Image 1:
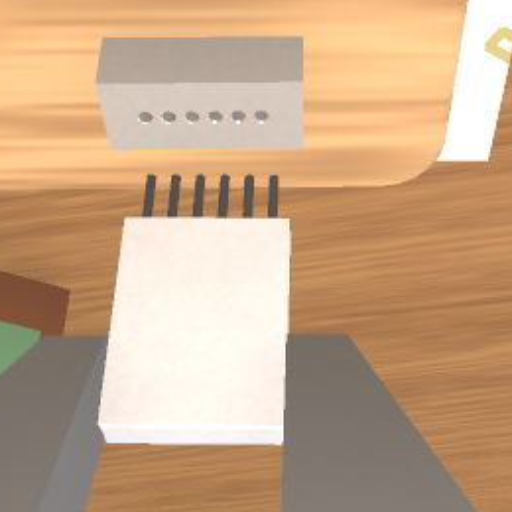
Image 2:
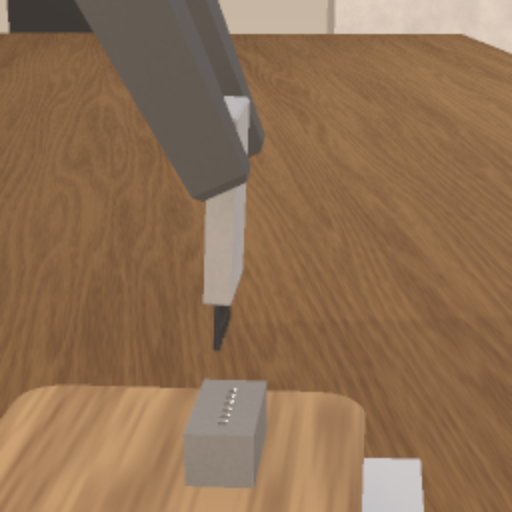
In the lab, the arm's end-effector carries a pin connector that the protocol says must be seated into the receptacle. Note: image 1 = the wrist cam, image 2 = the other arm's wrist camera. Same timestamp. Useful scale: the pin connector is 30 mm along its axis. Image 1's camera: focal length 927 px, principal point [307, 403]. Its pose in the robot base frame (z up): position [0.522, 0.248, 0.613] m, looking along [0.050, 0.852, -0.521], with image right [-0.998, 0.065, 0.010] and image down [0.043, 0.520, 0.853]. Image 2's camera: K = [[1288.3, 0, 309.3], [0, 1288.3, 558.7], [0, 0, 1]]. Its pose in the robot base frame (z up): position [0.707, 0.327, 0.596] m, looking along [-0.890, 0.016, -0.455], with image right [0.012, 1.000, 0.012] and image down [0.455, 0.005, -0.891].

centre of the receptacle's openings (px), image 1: [203, 117]
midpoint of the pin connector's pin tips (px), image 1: [212, 177]
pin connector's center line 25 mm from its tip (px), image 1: [196, 388]
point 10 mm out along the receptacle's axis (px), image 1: [198, 183]
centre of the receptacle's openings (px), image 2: [227, 406]
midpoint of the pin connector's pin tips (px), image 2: [222, 334]
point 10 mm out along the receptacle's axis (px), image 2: [226, 336]
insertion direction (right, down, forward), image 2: [-0.01, 0.89, 0.45]
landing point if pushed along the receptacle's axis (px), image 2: [223, 402]
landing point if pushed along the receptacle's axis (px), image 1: [216, 112]
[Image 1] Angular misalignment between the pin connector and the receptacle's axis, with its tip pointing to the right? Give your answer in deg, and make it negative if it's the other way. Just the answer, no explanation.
+1
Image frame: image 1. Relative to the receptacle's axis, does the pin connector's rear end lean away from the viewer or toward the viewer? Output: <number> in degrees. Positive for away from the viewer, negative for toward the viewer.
+3
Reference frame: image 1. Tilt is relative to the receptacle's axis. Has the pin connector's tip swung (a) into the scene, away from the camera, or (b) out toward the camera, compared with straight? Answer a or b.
b
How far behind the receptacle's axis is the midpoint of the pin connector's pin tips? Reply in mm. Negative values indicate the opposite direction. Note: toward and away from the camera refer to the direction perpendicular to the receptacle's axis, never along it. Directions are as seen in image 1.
-0.9
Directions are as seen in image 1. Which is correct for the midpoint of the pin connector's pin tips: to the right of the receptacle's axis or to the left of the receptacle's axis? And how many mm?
right, 1.4 mm
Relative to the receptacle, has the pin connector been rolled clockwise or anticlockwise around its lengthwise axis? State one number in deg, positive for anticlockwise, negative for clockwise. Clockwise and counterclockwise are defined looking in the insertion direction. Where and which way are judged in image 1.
0
